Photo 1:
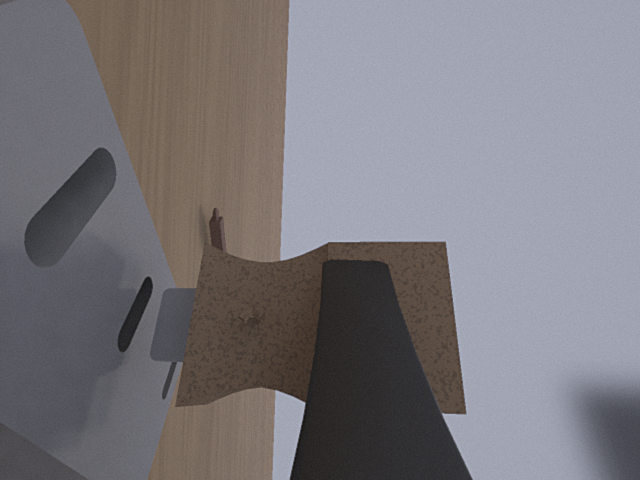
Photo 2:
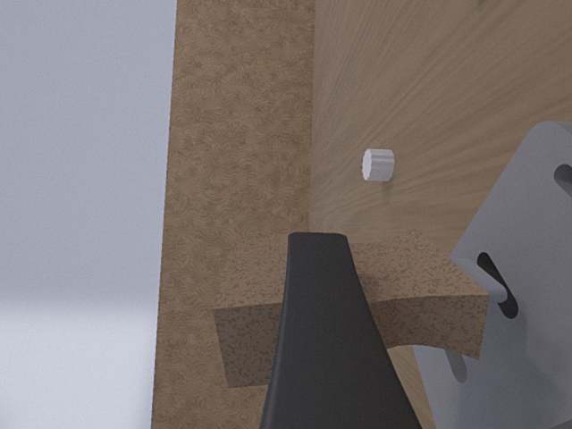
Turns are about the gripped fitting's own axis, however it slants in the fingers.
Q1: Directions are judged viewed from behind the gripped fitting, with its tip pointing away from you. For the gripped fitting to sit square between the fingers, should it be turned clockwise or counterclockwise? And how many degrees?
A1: Clockwise, 24 degrees
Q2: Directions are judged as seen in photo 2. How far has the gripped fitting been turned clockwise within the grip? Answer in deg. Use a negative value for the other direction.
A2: -24
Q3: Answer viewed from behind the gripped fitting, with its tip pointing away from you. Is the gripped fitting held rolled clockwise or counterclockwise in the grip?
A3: Counterclockwise
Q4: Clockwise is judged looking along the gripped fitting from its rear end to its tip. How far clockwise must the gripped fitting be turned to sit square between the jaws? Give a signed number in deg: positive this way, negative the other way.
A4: 24
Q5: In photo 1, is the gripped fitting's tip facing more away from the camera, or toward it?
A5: Away
